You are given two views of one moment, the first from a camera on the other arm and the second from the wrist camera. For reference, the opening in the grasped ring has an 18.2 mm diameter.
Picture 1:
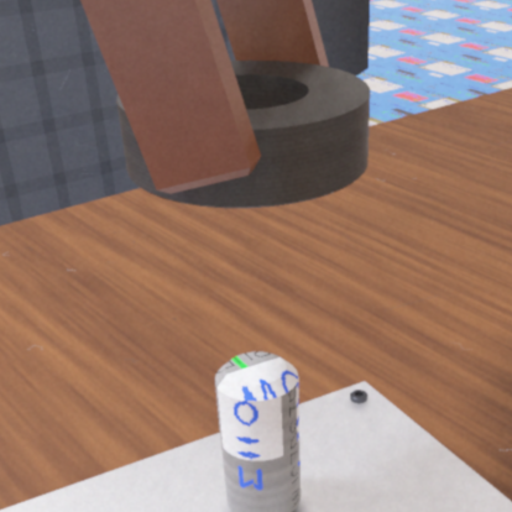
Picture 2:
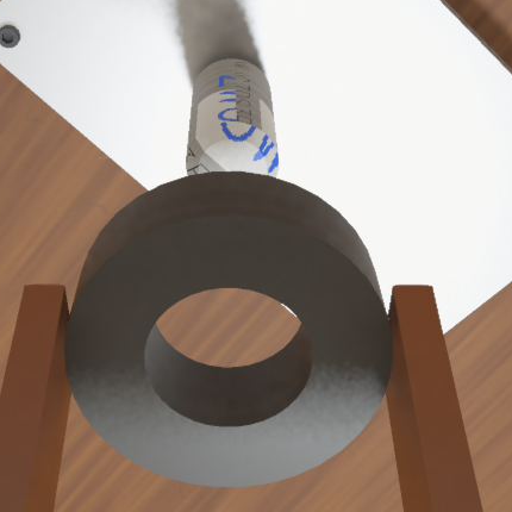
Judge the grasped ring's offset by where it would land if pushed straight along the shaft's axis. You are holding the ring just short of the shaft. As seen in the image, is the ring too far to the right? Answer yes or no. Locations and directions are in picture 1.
Yes
